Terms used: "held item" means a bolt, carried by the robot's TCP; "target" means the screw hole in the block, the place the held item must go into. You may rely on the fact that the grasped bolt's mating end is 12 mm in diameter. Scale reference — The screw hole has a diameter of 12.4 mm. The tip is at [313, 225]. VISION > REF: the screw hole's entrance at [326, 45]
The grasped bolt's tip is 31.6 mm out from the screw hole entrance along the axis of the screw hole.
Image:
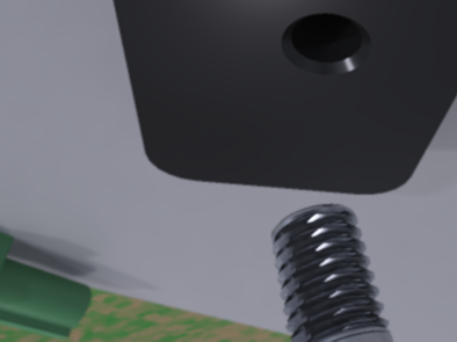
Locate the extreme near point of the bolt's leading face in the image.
[313, 204]
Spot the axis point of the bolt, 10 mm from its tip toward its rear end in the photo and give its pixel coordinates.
[331, 300]
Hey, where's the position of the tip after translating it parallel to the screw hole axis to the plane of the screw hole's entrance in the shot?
[321, 51]
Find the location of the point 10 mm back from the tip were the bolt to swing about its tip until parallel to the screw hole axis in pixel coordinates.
[309, 303]
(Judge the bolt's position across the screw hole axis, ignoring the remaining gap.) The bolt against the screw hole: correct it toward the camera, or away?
toward the camera
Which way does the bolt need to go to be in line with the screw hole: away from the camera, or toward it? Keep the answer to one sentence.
It needs to go toward the camera.
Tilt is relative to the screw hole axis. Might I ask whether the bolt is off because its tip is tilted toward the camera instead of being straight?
No
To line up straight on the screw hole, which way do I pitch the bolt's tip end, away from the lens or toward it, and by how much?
Toward the lens, 2°
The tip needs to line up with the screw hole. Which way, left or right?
right
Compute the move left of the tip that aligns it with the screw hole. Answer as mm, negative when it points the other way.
-1
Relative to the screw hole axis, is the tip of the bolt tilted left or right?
left
